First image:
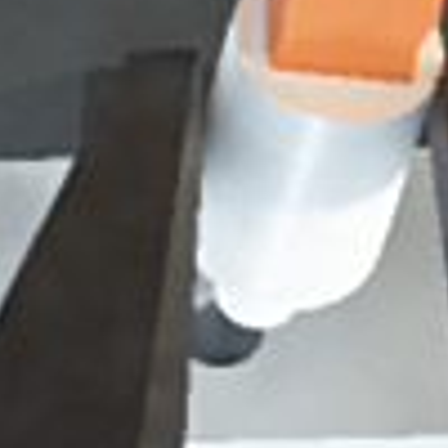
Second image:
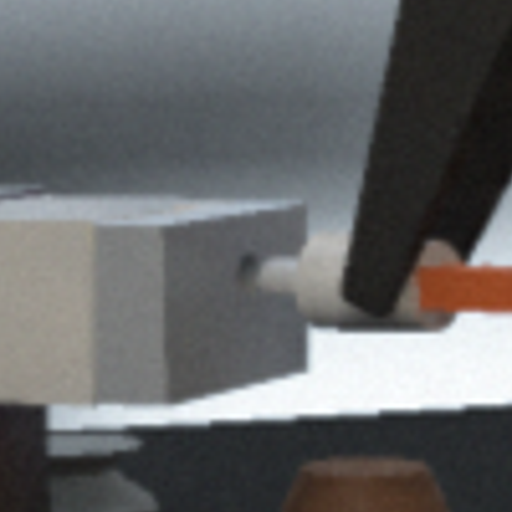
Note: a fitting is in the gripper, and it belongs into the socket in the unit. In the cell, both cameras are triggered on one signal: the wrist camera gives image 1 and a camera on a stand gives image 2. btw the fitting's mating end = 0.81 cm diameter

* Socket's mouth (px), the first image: (222, 328)
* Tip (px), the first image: (255, 291)
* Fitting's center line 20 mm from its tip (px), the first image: (293, 174)
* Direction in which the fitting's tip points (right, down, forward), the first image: [-0.16, 0.64, 0.75]
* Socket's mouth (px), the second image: (248, 276)
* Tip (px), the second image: (271, 278)
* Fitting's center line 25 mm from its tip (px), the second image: (376, 283)
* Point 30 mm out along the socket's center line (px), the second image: (390, 280)
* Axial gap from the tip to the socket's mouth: 6.9 mm
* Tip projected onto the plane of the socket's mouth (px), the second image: (239, 277)
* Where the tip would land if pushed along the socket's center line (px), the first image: (258, 327)

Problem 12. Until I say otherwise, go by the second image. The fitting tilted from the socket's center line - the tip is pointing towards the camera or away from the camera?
Away

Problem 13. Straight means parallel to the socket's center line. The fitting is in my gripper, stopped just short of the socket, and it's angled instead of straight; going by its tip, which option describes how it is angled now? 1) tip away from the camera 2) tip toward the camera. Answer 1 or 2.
1

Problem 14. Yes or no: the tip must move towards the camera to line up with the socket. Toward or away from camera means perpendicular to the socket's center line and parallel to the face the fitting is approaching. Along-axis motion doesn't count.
No
